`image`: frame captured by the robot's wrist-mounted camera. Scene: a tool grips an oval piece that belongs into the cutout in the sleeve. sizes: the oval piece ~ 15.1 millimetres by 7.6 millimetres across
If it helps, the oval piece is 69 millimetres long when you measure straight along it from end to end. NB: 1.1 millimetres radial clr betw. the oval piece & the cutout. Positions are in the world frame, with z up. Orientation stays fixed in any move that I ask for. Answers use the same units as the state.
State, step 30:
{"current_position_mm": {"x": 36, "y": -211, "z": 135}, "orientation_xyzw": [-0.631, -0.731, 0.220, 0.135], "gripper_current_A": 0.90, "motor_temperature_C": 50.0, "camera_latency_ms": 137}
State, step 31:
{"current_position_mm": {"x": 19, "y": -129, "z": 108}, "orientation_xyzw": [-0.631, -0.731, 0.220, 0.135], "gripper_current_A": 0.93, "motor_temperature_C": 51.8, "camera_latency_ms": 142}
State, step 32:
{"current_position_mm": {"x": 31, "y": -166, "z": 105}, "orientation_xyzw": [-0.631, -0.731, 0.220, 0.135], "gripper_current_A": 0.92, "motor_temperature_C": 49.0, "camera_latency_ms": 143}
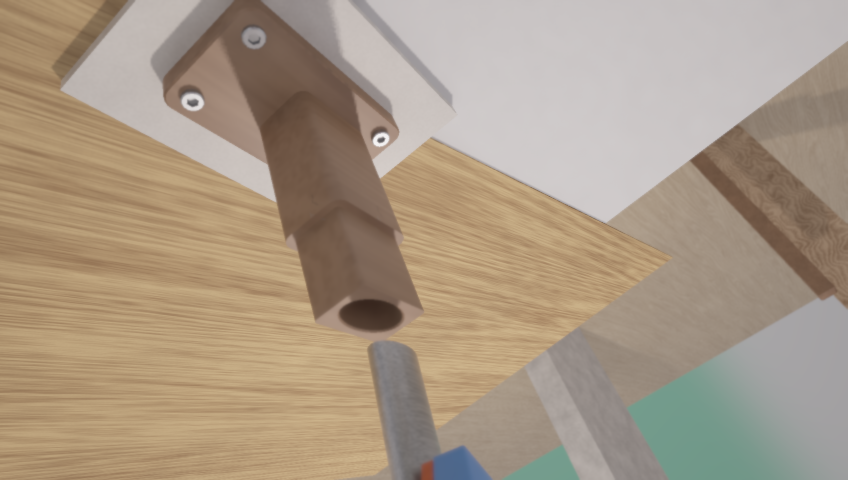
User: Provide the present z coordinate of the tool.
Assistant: 105
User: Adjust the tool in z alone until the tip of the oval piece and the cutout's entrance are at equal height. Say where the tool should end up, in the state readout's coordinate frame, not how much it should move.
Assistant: {"x": 31, "y": -166, "z": 96}
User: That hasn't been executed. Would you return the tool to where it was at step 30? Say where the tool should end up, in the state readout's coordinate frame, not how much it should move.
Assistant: {"x": 36, "y": -211, "z": 135}
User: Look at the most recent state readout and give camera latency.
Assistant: 143 ms
